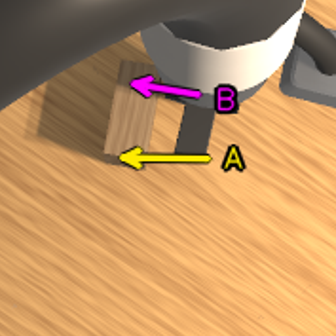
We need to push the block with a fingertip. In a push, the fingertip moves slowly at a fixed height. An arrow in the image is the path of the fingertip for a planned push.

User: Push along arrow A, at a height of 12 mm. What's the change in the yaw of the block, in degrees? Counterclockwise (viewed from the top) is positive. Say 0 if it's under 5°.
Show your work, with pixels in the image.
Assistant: The push goes from [207, 158] to [123, 157].
In the image, it goes mostly left.
The center of mass is at [133, 115].
The push's line passes below the center of mass.
Pushing left, below the center of mass, turns it clockwise.
Answer: -35
